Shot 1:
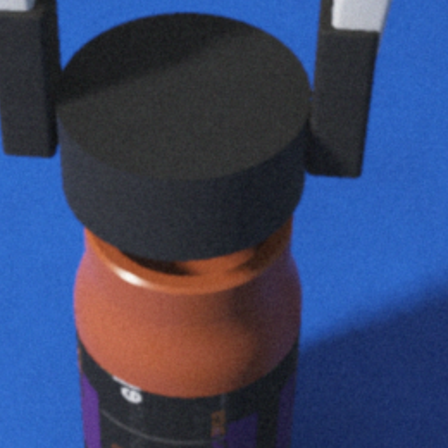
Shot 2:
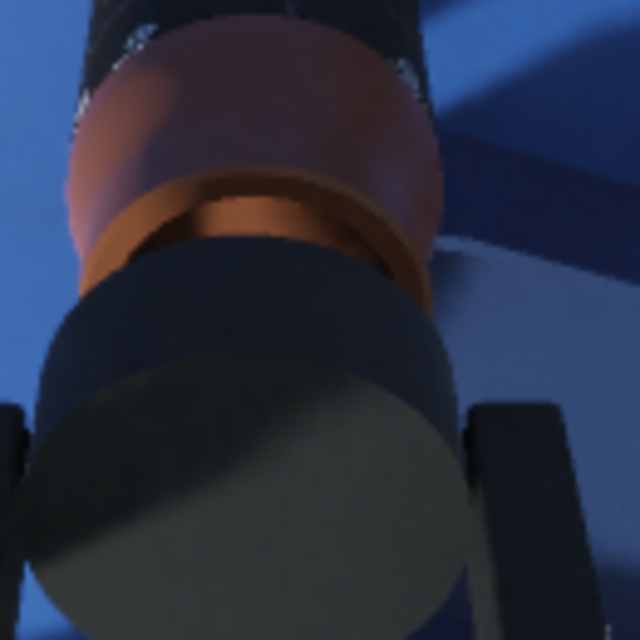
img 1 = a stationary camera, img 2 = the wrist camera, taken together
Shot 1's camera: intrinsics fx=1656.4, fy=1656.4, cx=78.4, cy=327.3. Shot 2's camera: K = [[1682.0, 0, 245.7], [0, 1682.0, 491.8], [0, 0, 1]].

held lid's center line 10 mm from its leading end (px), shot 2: [246, 469]
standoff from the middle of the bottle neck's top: 12 mm
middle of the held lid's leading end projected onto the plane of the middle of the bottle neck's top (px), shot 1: [182, 221]
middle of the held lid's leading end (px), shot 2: [247, 408]
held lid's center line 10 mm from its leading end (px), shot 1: [182, 133]
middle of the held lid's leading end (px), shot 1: [183, 174]
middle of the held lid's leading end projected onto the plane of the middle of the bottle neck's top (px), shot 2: [247, 337]
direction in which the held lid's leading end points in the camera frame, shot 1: [0.05, 0.66, 0.75]
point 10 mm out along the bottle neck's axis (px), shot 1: [188, 175]
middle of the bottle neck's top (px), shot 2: [255, 321]
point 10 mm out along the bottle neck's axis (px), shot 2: [255, 377]
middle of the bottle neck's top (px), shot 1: [188, 212]

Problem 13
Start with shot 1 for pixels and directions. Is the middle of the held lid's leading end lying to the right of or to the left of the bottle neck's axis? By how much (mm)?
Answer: left, 1 mm
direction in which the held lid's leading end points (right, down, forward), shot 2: [0.01, -0.67, 0.74]

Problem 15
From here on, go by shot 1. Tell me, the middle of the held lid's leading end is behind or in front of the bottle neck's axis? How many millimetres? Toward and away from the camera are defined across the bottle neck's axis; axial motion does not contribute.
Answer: in front, 2 mm

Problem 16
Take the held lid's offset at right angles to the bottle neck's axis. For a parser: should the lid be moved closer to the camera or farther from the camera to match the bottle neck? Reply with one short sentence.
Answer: It should be moved farther from the camera.
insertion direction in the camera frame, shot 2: [0.00, -0.68, 0.73]

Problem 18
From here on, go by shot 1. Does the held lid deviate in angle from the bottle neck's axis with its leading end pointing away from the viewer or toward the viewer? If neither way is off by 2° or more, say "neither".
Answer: neither
